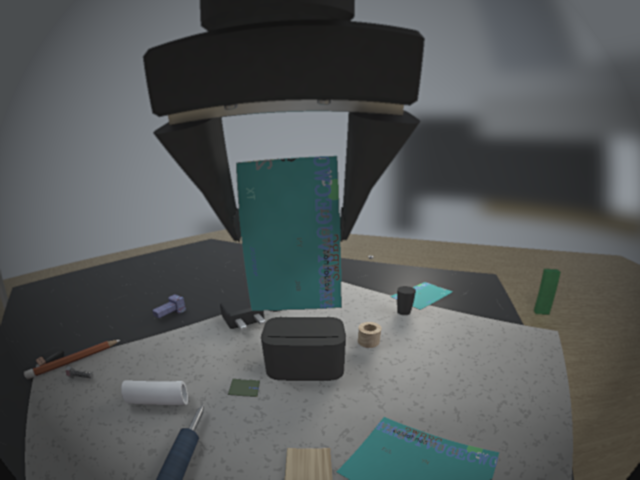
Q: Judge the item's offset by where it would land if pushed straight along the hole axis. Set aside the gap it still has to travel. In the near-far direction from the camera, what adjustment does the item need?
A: Move it farther from the camera.
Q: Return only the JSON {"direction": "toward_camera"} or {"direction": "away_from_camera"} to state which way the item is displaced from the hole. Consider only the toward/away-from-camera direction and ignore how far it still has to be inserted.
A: {"direction": "toward_camera"}
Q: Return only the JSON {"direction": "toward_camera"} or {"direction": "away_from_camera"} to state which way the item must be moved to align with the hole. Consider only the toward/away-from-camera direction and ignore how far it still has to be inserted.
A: {"direction": "away_from_camera"}
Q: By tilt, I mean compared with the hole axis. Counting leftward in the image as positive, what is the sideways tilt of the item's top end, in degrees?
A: 2°
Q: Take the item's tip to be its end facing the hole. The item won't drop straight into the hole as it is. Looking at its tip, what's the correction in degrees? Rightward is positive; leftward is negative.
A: -2°
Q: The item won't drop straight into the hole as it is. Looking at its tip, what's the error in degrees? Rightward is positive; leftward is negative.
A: +2°
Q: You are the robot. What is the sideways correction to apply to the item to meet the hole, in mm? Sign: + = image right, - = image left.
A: +3.5 mm
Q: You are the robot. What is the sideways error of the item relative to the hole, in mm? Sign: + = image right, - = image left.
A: -3.5 mm
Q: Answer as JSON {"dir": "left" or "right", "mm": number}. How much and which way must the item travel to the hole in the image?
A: {"dir": "right", "mm": 3.5}
